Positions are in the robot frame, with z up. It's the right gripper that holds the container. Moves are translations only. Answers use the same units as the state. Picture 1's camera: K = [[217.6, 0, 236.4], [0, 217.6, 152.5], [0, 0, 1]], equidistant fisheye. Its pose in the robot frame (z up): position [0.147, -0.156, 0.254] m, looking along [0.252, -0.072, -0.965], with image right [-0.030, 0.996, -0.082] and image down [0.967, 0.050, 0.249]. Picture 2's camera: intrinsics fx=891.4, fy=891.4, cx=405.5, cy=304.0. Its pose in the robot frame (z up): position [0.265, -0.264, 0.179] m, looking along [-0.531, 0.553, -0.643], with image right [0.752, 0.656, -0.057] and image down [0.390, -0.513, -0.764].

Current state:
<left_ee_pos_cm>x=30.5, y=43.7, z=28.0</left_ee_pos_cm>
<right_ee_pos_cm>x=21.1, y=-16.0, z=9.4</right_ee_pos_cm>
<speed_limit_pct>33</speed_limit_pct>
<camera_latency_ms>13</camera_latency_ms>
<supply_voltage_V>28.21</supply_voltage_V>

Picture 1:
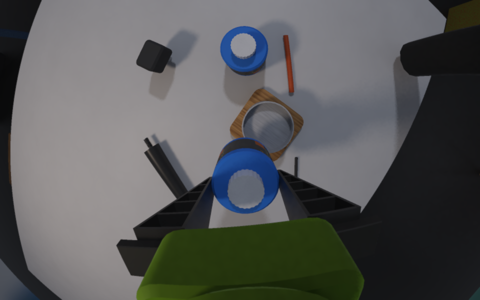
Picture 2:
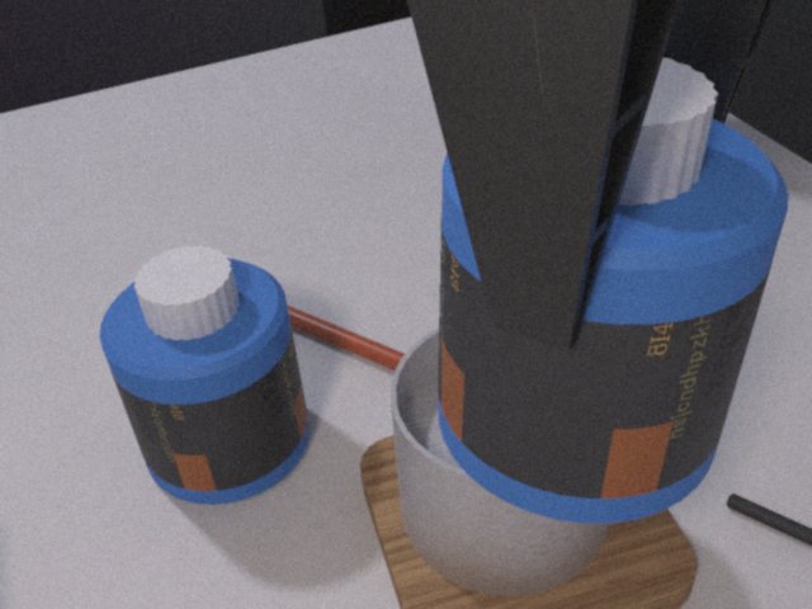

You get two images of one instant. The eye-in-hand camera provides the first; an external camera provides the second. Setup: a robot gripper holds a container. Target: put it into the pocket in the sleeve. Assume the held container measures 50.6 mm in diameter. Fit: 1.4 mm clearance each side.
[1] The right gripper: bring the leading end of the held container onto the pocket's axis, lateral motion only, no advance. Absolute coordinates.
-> x=18.0, y=-13.8, z=9.4
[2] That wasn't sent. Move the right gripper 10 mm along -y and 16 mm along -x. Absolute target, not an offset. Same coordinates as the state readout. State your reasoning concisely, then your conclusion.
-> Now at x=21.1, y=-16.0, z=9.4
Move by x=-1.6, y=-1.0, z=0.0
x: 21.1 - 1.6 = 19.5
y: -16.0 - 1.0 = -17.0
z: 9.4 + 0.0 = 9.4
So: x=19.5, y=-17.0, z=9.4
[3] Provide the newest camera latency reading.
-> 13 ms
